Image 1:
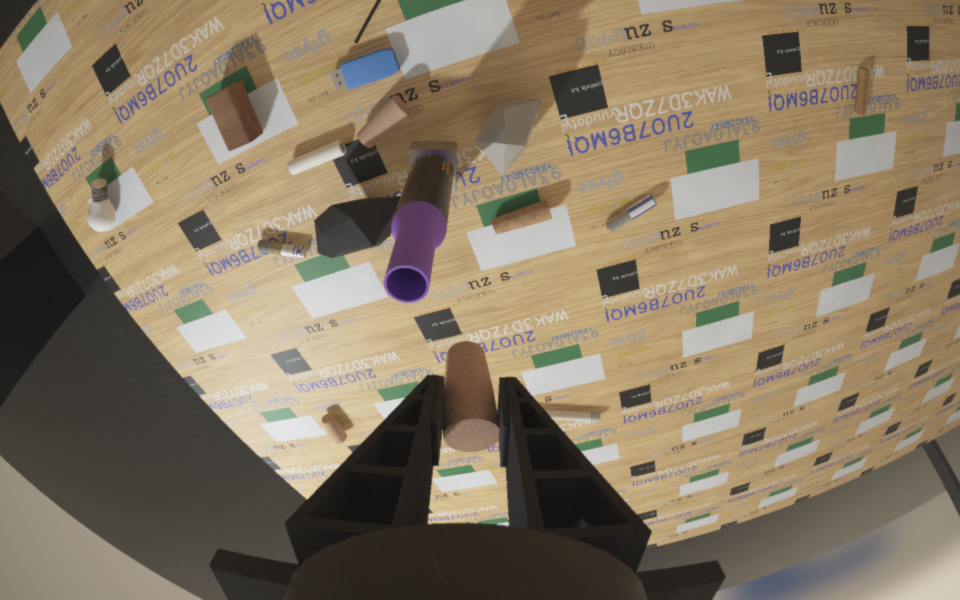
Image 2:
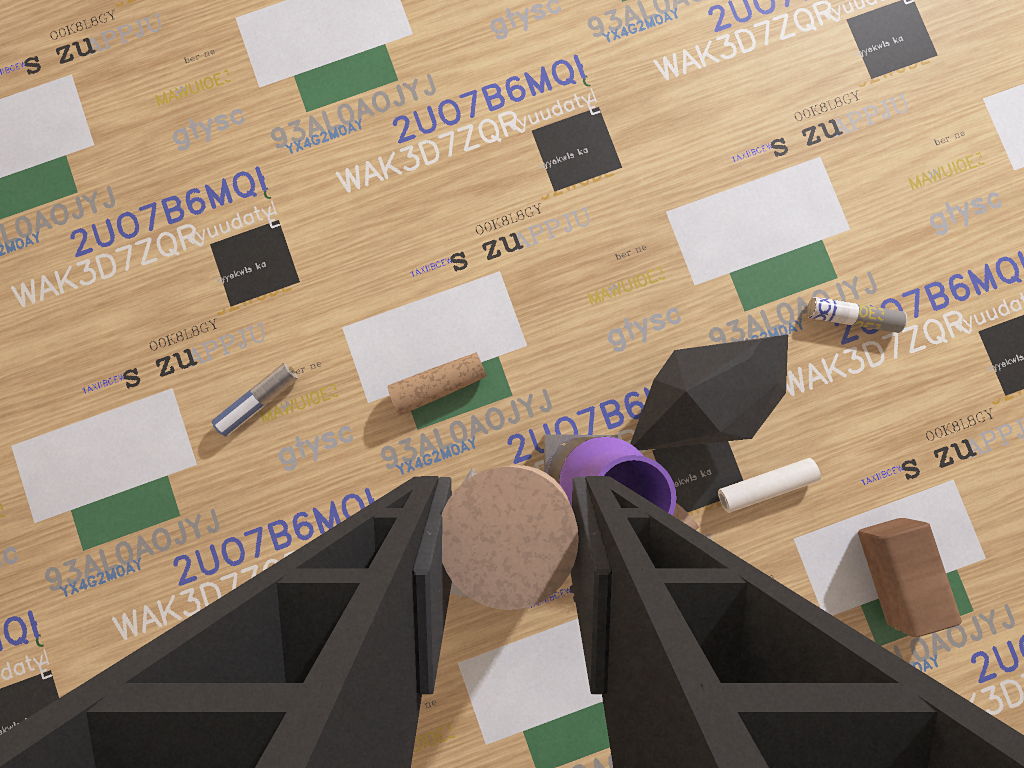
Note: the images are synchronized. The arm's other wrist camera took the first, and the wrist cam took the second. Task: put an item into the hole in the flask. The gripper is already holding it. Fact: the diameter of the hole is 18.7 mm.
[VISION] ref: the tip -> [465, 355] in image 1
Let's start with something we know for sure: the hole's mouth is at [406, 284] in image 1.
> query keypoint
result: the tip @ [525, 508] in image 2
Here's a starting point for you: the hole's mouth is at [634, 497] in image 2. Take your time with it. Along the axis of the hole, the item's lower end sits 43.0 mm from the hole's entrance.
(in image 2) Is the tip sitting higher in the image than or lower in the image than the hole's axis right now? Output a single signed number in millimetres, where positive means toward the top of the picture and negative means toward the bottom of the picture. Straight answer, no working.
+1.6
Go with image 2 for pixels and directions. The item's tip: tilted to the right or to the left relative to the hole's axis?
right
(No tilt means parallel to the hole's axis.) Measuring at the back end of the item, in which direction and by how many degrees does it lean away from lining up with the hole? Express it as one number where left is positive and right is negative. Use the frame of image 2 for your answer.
+4°
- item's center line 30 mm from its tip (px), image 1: [470, 416]
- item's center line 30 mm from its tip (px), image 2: [512, 529]
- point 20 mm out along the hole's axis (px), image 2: [649, 505]
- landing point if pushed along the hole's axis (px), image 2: [522, 490]
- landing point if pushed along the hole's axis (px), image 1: [467, 289]
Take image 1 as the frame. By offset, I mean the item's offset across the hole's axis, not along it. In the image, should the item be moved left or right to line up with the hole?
Left
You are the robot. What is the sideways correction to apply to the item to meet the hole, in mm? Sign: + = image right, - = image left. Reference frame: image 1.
-28.1 mm
